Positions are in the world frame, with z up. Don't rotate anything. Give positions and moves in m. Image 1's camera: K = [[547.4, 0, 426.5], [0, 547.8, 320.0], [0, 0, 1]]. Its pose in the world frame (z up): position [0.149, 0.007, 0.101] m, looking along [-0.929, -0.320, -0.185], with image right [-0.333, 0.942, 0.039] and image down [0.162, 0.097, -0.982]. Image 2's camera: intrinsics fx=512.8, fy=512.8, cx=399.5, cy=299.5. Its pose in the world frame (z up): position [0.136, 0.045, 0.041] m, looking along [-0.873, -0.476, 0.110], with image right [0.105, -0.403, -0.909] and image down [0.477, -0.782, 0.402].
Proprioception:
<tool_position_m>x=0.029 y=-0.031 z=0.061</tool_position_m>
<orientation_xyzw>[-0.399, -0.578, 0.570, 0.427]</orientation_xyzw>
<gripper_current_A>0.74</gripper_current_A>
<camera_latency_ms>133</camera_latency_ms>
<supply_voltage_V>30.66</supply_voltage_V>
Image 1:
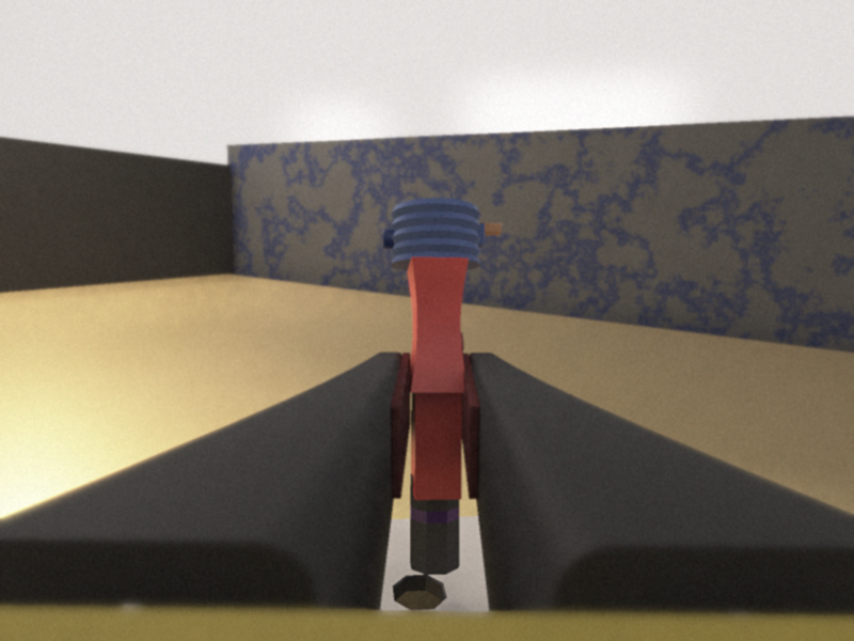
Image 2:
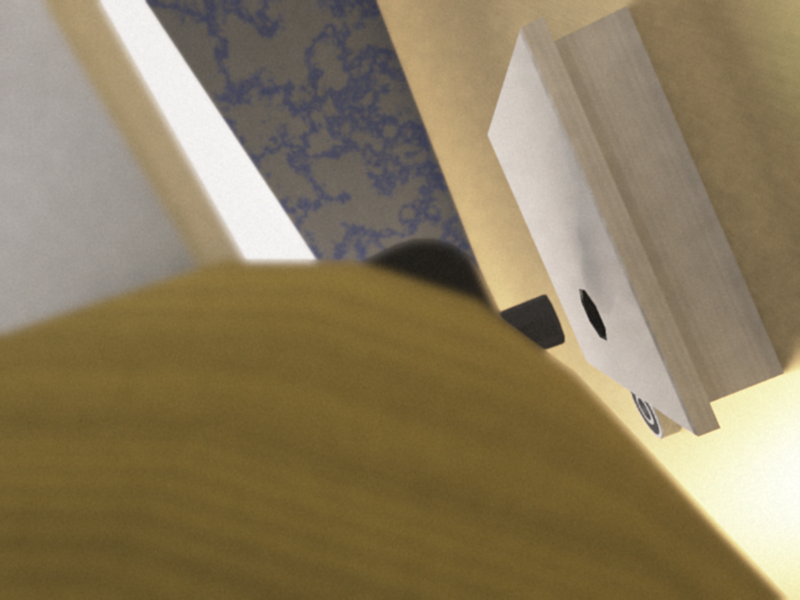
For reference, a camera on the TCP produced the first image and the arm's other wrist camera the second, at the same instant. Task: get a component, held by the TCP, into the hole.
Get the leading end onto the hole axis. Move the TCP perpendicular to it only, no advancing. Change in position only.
x=0.000 y=-0.003 z=0.000
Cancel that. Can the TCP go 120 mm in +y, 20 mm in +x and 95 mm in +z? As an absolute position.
x=0.049 y=0.089 z=0.156
